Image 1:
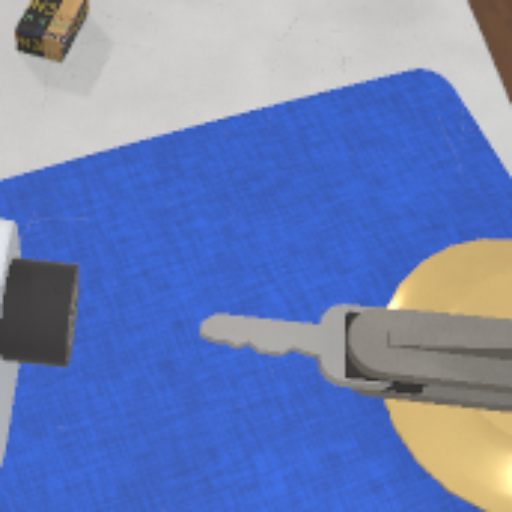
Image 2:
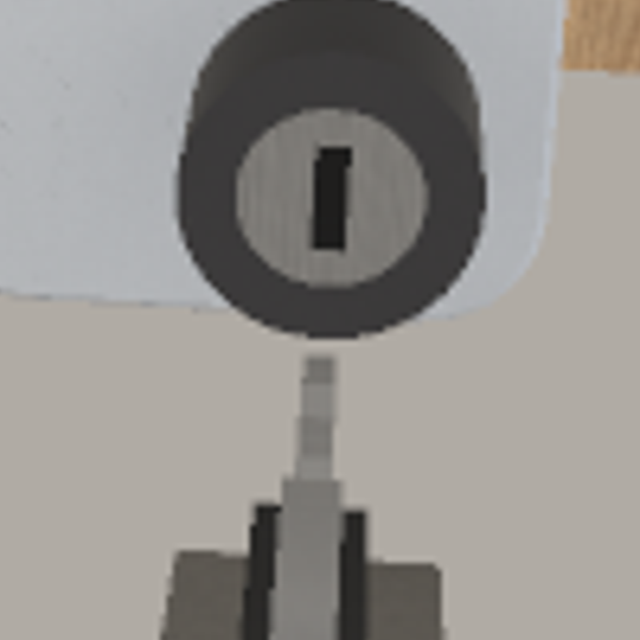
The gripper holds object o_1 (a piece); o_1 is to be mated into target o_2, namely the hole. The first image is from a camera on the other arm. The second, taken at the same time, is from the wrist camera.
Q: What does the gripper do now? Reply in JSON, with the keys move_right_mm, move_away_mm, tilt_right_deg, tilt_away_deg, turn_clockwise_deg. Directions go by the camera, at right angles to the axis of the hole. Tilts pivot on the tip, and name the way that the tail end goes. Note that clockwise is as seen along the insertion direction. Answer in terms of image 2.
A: {"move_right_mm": 0.0, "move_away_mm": 0.0, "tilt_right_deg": 0, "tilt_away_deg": 0, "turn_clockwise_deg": 0}
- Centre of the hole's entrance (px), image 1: (73, 316)
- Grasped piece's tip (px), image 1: (200, 329)
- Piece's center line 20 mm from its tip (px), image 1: (293, 339)
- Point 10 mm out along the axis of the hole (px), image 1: (120, 321)
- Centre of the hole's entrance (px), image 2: (330, 198)
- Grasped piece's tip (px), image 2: (319, 372)
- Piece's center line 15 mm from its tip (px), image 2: (312, 494)
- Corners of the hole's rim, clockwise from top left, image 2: (316, 145), (351, 147), (344, 251), (309, 249)
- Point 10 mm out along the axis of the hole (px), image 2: (326, 257)
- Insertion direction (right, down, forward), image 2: [0.01, -0.30, 0.95]
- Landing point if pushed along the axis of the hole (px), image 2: (330, 198)
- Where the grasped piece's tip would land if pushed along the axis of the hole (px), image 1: (73, 316)
